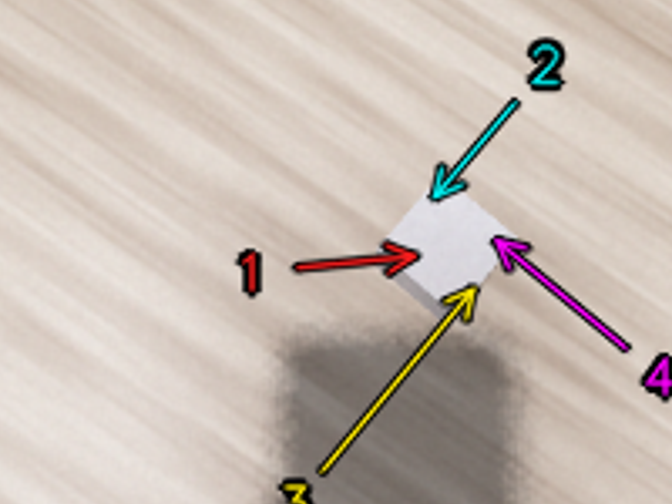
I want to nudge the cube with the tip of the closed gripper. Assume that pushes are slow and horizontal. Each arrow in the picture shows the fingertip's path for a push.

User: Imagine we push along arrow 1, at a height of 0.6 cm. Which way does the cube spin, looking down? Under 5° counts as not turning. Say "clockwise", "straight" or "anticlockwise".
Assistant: straight
